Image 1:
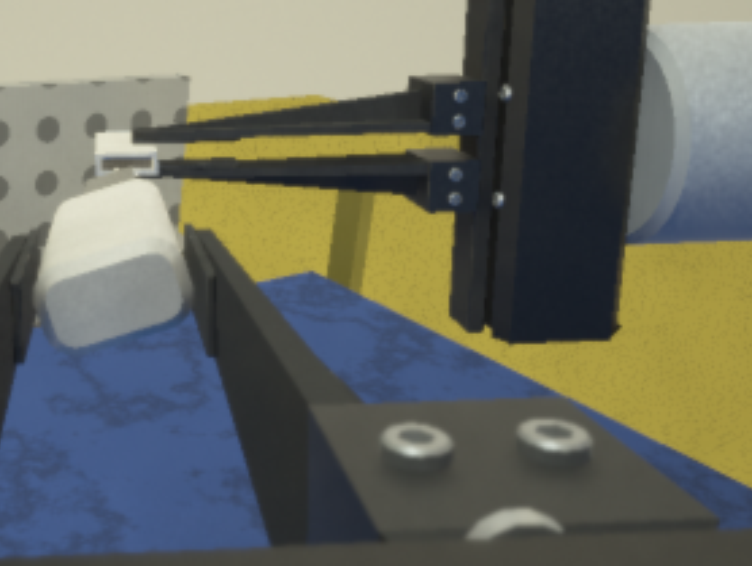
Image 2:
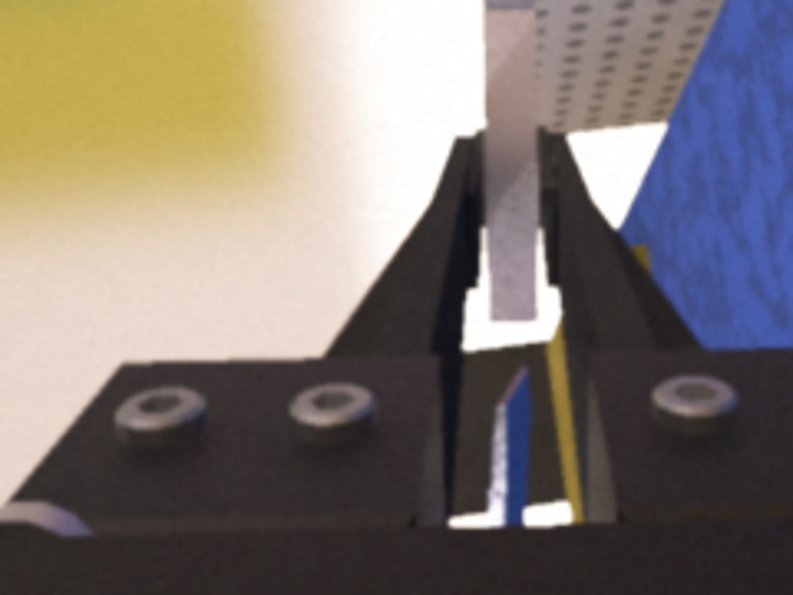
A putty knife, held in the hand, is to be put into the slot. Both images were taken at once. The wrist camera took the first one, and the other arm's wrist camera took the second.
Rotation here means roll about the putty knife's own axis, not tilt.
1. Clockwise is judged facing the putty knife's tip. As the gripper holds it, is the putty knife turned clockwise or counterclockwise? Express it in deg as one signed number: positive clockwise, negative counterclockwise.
16
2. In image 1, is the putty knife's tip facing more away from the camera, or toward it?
away
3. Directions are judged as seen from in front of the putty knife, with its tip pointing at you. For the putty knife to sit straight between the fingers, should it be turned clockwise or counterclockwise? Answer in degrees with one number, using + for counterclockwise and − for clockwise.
16
